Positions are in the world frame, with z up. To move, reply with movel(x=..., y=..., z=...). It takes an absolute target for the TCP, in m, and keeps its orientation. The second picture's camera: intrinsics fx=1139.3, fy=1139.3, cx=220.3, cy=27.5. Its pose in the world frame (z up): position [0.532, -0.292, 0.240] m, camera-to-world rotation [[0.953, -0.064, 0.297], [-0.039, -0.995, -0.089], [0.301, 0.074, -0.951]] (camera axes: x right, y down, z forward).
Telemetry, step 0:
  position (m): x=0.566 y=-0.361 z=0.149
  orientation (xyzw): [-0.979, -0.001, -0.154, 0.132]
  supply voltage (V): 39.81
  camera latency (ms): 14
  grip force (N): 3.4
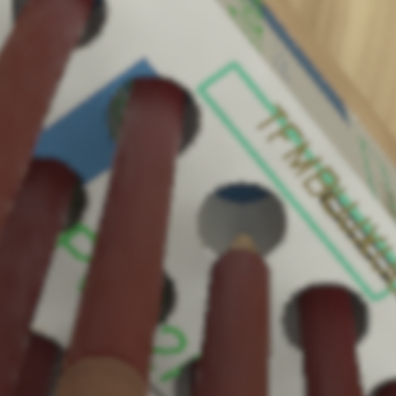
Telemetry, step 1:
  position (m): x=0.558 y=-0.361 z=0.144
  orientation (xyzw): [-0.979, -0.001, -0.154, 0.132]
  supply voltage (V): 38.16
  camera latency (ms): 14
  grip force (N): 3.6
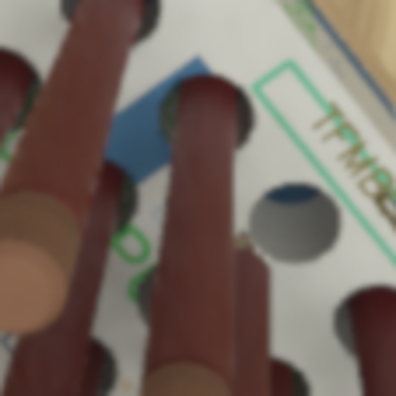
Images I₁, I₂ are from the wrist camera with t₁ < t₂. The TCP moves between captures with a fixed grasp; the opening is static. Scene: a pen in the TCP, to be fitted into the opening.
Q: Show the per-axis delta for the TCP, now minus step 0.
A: x=-0.008 y=0.000 z=-0.005

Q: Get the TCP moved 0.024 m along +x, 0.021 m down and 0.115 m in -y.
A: movel(x=0.582, y=-0.476, z=0.123)
